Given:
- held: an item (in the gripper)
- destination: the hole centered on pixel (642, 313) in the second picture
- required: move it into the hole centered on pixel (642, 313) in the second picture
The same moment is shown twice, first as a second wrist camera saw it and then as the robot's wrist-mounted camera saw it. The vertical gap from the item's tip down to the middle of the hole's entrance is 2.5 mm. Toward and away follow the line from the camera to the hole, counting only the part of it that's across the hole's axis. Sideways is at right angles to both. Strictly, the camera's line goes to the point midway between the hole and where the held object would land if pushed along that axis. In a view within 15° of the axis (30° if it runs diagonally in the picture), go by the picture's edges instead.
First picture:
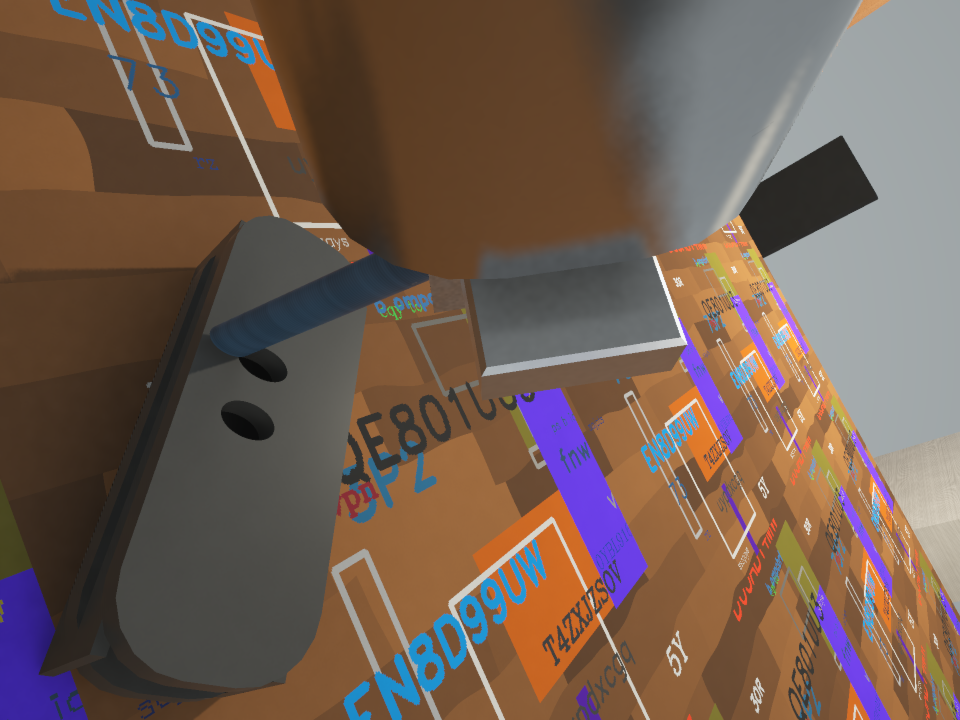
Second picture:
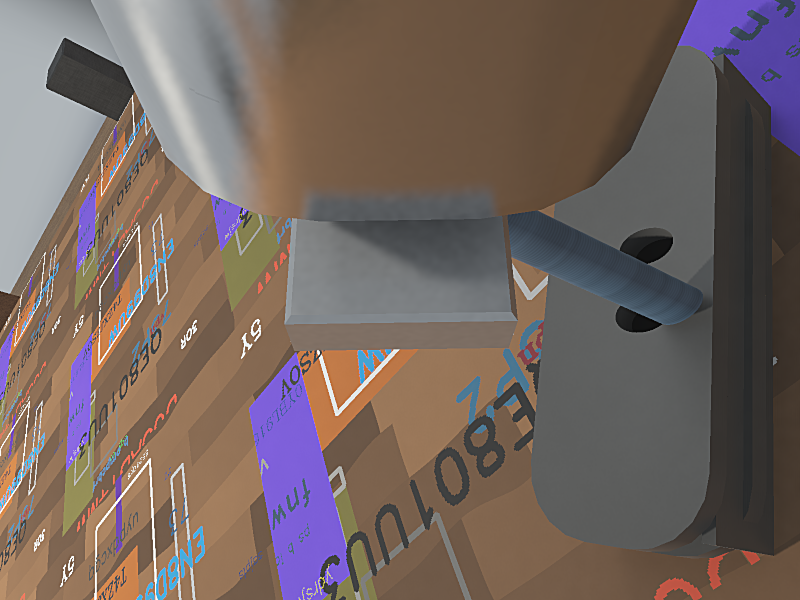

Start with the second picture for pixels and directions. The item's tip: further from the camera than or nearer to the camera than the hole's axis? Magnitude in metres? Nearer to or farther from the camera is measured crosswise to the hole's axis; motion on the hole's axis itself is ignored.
Nearer, 0.009 m
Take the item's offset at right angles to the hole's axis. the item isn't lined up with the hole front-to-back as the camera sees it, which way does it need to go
back, away from the camera
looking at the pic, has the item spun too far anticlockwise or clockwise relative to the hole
anticlockwise
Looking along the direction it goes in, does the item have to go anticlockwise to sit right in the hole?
No
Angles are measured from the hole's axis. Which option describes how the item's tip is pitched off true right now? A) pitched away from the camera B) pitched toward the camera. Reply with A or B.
B
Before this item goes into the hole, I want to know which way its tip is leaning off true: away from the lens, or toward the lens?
Toward the lens
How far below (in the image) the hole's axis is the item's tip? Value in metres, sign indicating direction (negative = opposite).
-0.006
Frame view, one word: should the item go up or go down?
down
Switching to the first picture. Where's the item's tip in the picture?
(231, 341)
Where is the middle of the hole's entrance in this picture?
(263, 363)
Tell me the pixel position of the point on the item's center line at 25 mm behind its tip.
(301, 310)
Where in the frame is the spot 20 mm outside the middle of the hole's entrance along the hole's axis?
(305, 330)
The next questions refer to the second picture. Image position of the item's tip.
(679, 306)
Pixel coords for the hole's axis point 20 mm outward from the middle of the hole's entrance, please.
(594, 287)
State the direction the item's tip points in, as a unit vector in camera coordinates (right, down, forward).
[0.85, 0.32, 0.43]
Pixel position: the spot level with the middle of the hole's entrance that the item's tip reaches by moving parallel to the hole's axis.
(684, 309)
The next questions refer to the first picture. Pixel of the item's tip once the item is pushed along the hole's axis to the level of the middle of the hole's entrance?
(226, 345)
